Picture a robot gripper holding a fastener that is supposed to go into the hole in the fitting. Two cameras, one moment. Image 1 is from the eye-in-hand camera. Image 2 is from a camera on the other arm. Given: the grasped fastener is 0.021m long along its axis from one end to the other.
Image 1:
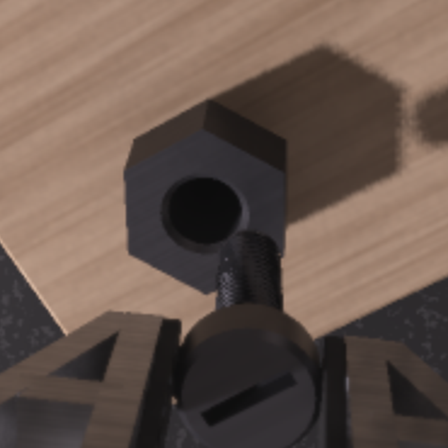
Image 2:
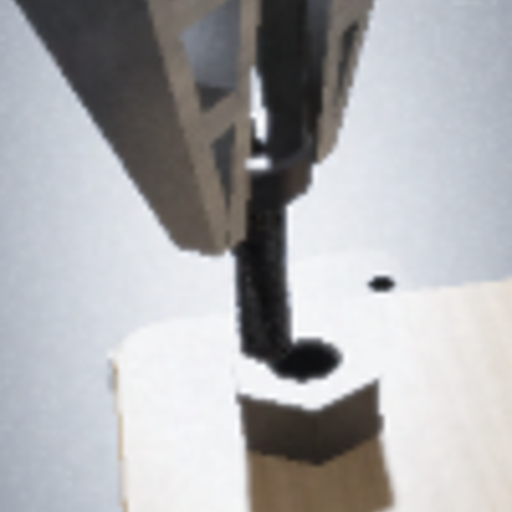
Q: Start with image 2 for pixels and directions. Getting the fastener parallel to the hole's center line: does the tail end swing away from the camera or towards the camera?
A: Away
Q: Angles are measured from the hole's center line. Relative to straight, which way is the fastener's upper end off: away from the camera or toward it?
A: Its upper end is off toward the camera.
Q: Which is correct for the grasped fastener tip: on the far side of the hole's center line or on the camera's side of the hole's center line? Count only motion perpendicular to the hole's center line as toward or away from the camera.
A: Camera's side
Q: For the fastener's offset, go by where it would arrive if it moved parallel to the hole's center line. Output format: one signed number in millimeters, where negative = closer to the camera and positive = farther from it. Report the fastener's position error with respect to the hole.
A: -2.5
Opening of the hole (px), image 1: x=204, y=214
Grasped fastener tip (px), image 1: x=249, y=257
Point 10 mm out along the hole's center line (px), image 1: x=193, y=274
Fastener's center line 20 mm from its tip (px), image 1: x=248, y=390
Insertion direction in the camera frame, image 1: [0.12, -0.38, 0.91]
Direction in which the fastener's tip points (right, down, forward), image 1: [0.08, -0.34, 0.94]
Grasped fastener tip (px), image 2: x=265, y=347
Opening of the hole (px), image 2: x=304, y=359
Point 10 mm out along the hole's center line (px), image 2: x=297, y=265
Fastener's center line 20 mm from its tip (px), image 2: x=252, y=149
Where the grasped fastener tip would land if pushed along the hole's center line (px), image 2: x=268, y=379
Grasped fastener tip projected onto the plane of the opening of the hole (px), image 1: x=251, y=236
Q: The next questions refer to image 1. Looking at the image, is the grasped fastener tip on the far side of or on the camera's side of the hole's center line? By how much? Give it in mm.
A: Far side, 1.4 mm
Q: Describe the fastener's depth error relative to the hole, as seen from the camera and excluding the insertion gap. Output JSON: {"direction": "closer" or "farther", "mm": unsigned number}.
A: {"direction": "farther", "mm": 1.4}
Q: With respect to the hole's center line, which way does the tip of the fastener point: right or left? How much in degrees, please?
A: Left, 2°
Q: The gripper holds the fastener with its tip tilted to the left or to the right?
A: The tip is tilted to the left.
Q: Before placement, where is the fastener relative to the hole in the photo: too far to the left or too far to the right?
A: It's too far to the right.
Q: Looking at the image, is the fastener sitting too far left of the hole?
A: No
